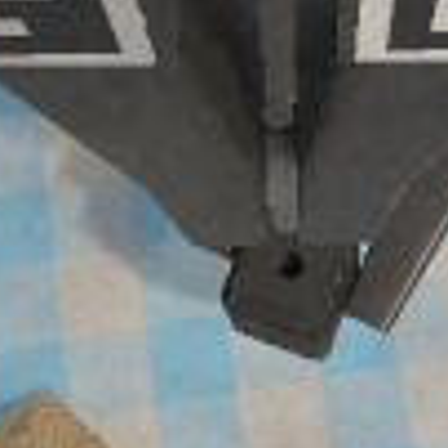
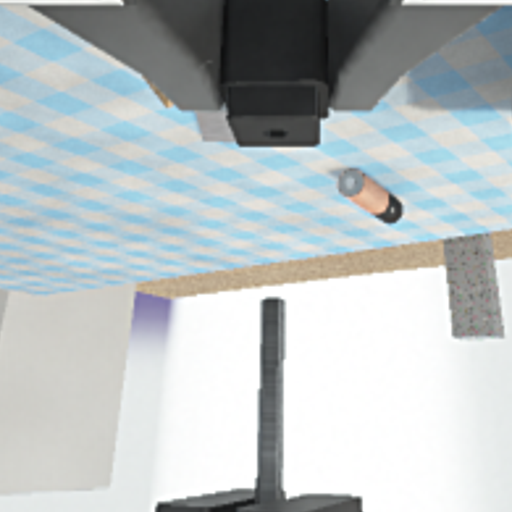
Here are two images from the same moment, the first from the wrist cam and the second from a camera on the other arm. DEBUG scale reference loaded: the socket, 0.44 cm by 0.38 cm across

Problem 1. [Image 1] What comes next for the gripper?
It's lined up and straight, so slide it straight in.
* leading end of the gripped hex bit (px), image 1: (286, 220)
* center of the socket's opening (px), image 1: (290, 265)
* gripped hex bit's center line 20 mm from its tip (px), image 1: (282, 167)
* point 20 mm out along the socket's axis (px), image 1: (285, 229)
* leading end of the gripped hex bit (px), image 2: (273, 297)
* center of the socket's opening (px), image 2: (275, 133)
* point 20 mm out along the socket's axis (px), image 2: (272, 265)
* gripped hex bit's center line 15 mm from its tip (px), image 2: (270, 420)
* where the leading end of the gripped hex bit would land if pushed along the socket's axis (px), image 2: (277, 133)
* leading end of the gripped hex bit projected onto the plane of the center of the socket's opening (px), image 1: (291, 265)
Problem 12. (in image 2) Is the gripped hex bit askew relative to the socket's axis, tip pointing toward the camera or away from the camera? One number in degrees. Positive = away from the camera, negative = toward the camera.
1
